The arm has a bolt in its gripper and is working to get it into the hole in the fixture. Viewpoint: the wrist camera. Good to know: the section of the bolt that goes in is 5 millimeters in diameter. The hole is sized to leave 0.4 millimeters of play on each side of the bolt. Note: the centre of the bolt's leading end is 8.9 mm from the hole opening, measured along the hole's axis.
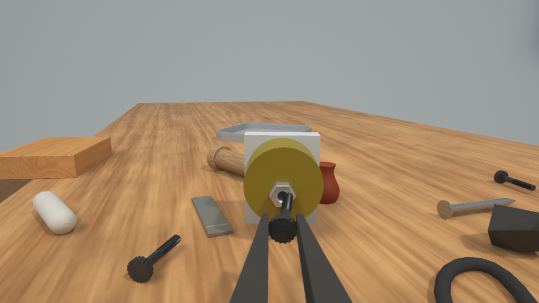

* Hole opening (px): (282, 196)
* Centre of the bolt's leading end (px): (288, 196)
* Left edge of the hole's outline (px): (277, 197)
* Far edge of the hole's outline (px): (283, 201)
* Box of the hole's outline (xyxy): [277, 191, 287, 201]
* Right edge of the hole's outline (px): (287, 195)
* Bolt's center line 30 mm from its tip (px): (282, 226)
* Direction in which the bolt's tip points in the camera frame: [0.13, -0.29, 0.95]
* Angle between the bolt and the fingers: 8.1°
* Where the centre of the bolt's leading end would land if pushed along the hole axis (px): (287, 190)
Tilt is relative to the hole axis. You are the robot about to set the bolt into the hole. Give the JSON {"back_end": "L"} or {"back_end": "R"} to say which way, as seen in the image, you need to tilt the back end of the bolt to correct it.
{"back_end": "R"}
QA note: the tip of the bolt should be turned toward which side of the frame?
Left
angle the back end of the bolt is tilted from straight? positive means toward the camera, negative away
-3.2°
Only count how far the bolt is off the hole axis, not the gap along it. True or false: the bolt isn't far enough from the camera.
True
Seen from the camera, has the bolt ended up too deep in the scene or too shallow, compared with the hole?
Too shallow
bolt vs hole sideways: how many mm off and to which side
3.0 mm, right
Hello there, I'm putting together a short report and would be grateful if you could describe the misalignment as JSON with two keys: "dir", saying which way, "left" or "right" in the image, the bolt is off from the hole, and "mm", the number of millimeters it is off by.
{"dir": "right", "mm": 3.0}
